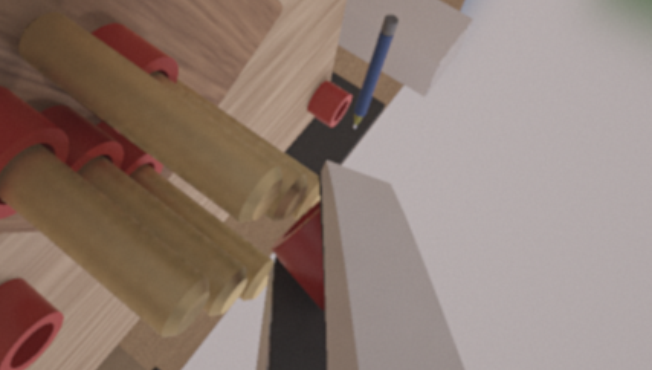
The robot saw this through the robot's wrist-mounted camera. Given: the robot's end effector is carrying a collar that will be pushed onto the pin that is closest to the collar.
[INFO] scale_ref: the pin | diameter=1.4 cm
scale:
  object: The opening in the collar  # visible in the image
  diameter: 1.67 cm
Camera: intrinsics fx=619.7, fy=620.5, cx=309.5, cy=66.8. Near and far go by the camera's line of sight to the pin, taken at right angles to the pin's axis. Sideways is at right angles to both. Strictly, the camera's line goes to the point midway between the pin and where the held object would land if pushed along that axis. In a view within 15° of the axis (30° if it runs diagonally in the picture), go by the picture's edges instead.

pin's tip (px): (296, 202)
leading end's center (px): (308, 214)
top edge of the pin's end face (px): (307, 185)
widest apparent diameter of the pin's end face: 41 px
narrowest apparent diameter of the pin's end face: 8 px
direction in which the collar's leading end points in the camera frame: [-0.66, -0.74, 0.09]
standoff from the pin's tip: 4.2 mm
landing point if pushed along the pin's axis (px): (294, 205)
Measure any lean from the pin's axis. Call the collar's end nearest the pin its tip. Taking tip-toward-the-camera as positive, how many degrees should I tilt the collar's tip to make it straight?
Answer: -14 degrees
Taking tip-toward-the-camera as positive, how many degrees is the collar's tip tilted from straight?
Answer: 14 degrees
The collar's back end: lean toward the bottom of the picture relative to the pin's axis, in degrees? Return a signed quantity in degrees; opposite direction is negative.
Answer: 13
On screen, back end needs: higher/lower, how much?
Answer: Higher, 13°
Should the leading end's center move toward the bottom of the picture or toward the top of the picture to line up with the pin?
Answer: up
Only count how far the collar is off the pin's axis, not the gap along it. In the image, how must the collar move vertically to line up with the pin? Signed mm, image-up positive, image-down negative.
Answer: +0.7 mm
